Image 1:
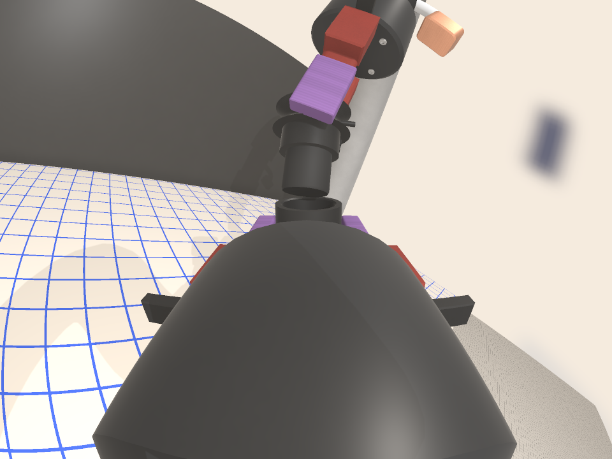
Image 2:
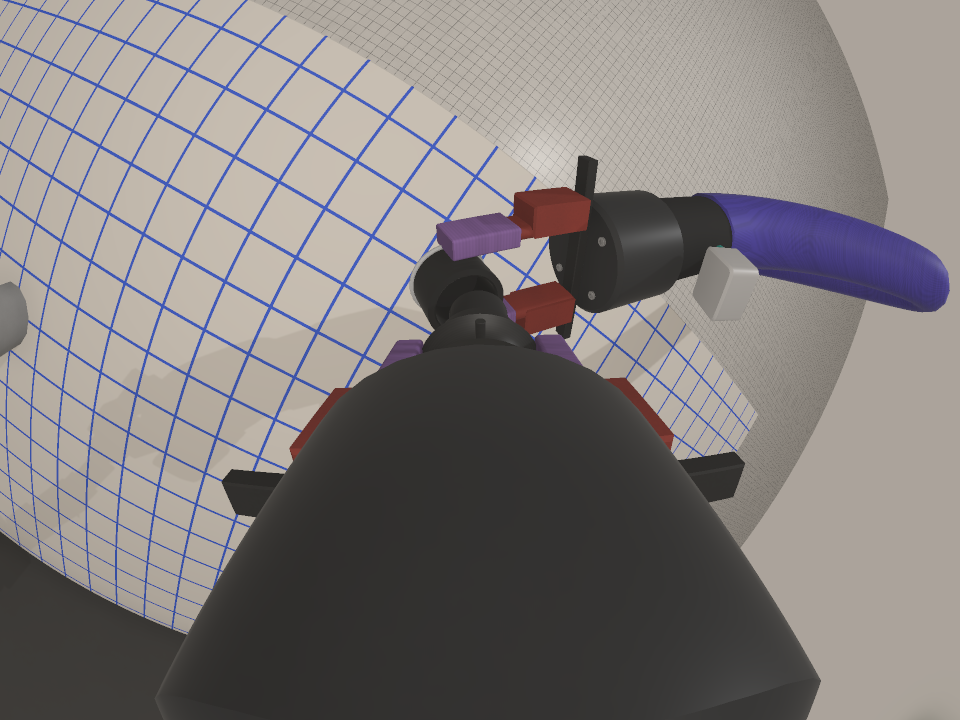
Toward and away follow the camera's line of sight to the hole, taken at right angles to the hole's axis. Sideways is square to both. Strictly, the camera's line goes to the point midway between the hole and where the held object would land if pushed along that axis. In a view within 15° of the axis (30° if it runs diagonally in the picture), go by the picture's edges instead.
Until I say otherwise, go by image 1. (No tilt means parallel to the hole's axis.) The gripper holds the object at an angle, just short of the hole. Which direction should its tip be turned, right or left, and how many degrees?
Right, 6 degrees
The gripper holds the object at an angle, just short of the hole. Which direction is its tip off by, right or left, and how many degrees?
Left, 6 degrees
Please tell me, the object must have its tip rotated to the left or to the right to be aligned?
To the right.
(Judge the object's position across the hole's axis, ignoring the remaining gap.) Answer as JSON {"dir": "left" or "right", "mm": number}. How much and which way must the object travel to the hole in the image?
{"dir": "right", "mm": 2}
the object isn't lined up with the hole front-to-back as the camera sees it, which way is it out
forward, toward the camera
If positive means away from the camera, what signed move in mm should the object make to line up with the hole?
+3 mm
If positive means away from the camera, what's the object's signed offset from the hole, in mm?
-3 mm
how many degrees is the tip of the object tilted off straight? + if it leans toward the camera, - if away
+23°
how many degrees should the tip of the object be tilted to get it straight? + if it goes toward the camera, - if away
-23°
